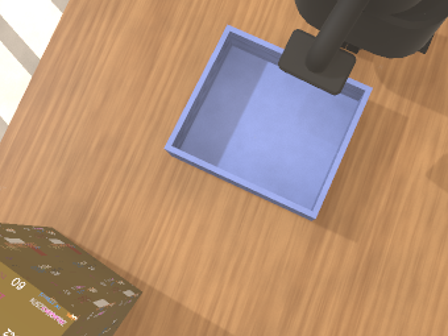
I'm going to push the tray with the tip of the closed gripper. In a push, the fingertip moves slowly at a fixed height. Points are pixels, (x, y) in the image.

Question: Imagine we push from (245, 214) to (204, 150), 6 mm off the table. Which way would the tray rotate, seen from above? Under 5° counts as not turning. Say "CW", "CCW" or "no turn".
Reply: CW

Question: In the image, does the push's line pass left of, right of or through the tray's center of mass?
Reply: Left of it

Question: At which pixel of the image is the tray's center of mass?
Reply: (269, 124)

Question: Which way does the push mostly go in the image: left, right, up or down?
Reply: up
